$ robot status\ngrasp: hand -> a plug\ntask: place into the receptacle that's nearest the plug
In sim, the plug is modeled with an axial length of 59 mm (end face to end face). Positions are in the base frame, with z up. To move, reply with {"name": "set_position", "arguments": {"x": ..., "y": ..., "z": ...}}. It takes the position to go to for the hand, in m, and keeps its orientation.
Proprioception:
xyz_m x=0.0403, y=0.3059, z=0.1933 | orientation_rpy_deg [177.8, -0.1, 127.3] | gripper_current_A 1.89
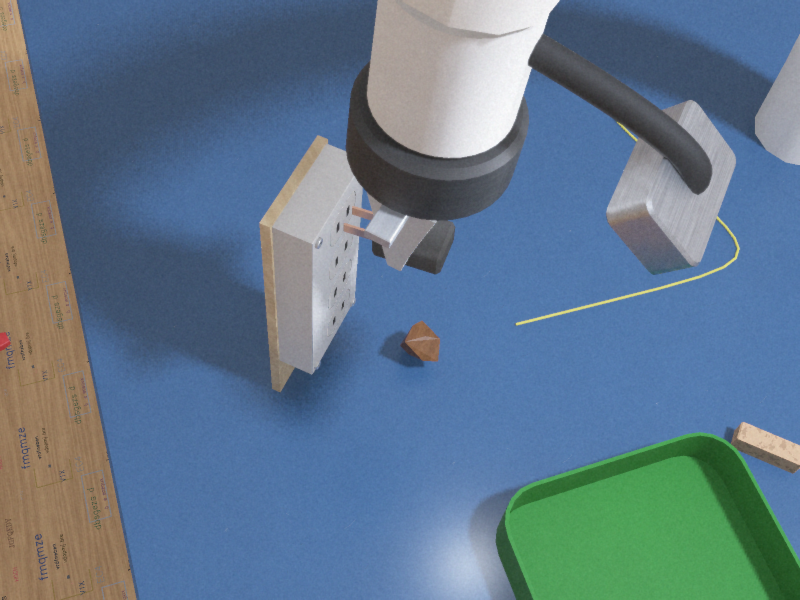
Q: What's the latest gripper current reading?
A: 1.89 A
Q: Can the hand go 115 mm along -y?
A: {"name": "set_position", "arguments": {"x": 0.0403, "y": 0.1909, "z": 0.1933}}
